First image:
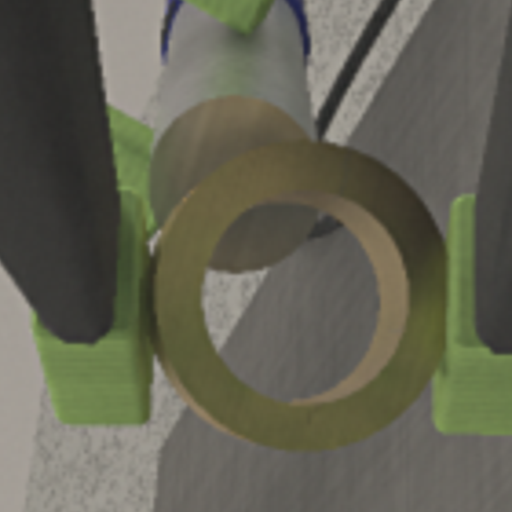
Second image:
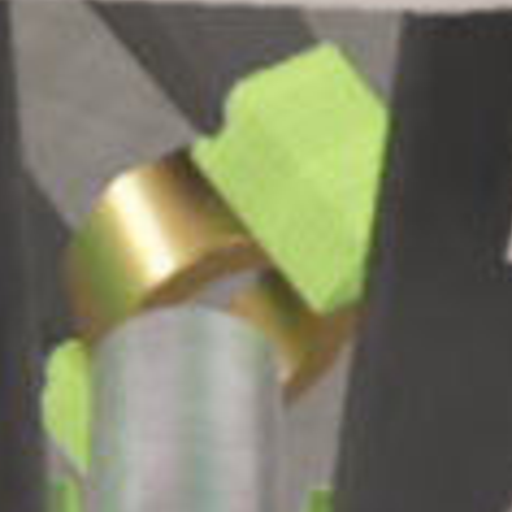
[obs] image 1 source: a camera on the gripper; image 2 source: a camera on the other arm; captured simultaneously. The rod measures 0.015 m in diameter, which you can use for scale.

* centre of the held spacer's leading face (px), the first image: [285, 303]
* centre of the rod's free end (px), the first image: [235, 187]
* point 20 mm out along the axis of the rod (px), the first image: [235, 259]
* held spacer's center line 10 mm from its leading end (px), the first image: [306, 298]
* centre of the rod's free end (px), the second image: [185, 379]
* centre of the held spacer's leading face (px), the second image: [234, 344]
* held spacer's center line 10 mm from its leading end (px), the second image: [190, 256]
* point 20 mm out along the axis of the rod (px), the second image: [187, 191]
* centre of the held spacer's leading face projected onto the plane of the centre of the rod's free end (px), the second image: [234, 440]
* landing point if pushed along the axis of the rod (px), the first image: [282, 264]
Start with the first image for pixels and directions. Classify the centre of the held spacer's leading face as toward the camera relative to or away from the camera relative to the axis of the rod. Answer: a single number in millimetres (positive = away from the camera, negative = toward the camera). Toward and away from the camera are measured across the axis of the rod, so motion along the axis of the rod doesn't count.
+7
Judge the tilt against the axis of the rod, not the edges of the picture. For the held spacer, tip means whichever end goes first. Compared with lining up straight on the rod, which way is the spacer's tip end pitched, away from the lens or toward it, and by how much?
Away from the lens, 20°
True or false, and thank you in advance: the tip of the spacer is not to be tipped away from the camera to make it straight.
True
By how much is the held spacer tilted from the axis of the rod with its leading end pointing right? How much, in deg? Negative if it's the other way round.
-9
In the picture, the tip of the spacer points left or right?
left
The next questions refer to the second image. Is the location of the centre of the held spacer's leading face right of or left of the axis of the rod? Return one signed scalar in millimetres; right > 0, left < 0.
+4
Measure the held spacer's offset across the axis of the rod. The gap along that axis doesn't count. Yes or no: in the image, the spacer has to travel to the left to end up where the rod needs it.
Yes
